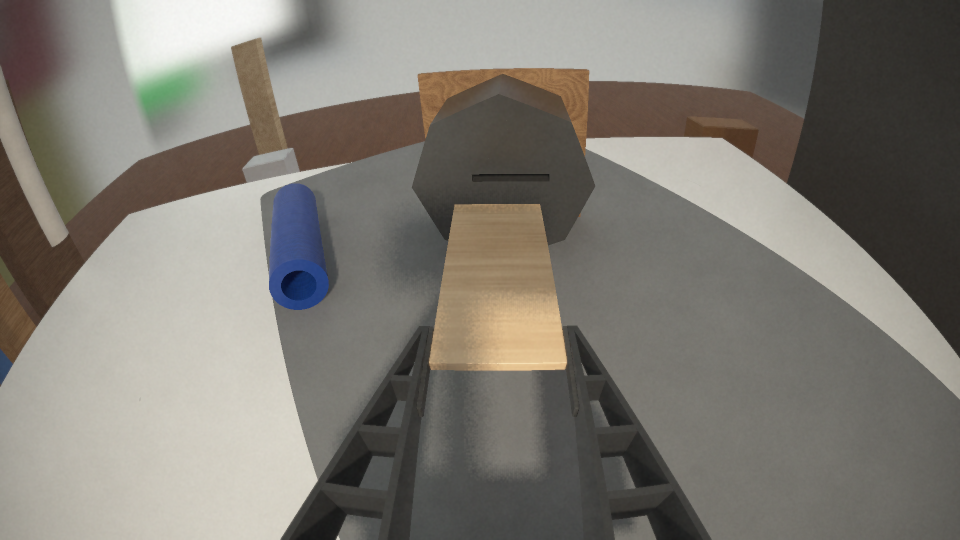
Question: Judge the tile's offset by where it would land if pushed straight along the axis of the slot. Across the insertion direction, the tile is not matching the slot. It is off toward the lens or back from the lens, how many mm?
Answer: Back from the lens, 3 mm.

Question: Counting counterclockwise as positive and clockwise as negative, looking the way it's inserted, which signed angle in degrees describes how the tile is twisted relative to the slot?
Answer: -1.6°

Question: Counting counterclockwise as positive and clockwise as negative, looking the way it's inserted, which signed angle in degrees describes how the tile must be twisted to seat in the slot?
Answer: 1.6°

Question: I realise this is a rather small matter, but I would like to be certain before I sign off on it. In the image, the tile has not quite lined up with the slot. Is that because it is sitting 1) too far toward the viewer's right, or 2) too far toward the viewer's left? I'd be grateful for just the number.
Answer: 2

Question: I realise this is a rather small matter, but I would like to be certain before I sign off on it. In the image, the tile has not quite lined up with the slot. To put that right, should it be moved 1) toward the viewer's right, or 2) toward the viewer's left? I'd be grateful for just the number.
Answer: 1

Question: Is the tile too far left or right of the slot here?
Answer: left

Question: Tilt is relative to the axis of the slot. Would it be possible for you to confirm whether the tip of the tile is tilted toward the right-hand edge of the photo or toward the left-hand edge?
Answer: It is tilted toward the left-hand edge.
